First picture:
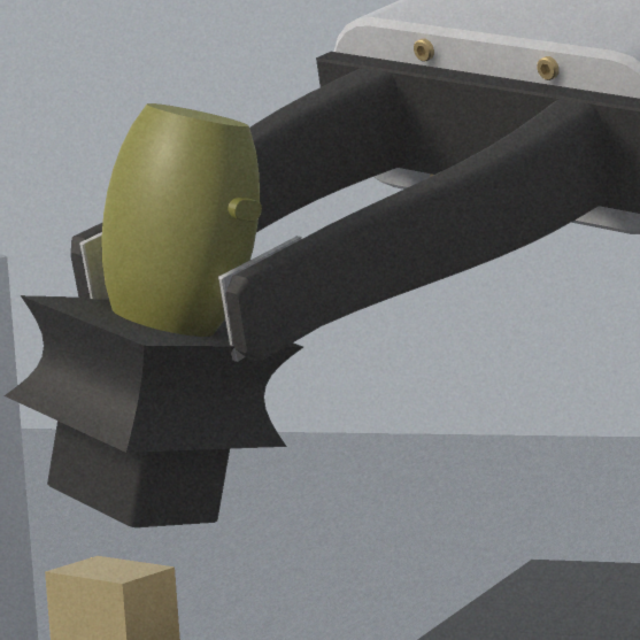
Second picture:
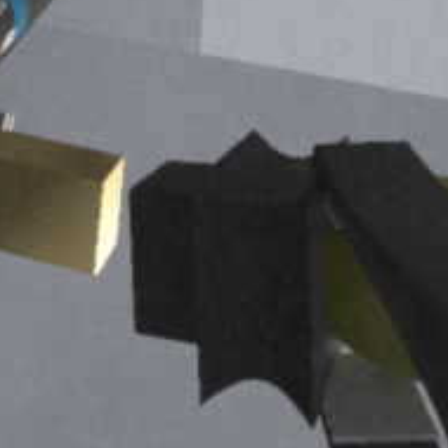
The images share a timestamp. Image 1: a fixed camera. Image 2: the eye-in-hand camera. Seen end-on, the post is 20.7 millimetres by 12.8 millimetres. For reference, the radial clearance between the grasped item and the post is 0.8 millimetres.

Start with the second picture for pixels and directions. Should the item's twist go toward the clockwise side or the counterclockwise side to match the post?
counterclockwise
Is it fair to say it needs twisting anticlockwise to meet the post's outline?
Yes
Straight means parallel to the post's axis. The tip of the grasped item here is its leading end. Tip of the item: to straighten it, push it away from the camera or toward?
Toward
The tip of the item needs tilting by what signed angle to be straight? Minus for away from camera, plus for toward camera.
+13°
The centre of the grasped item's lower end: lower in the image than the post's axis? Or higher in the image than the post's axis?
lower
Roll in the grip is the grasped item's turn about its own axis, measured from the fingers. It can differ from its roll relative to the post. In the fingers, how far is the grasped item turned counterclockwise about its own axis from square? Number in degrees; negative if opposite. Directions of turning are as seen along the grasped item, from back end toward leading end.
-6
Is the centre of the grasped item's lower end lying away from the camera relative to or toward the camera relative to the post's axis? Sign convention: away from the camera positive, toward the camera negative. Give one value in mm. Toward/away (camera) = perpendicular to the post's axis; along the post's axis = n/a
-6
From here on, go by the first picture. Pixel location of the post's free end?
(109, 569)
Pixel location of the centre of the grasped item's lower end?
(131, 503)
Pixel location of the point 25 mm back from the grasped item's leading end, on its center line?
(153, 372)
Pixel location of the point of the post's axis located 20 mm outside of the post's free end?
(101, 462)
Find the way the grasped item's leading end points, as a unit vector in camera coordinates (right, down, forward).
[-0.18, 0.98, 0.10]
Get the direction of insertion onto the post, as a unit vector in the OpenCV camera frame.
[0.06, 0.99, 0.09]
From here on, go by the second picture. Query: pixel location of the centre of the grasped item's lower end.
(152, 242)
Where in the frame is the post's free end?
(110, 214)
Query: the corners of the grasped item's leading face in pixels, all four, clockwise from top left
(127, 188), (169, 157), (174, 289), (133, 336)
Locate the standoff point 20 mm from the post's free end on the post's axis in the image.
(204, 237)
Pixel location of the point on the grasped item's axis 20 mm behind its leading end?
(252, 255)
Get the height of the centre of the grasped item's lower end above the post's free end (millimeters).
11 mm
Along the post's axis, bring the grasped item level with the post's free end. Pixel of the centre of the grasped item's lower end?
(99, 229)
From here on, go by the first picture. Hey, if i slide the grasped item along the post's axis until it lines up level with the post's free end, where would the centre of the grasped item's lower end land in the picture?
(136, 561)
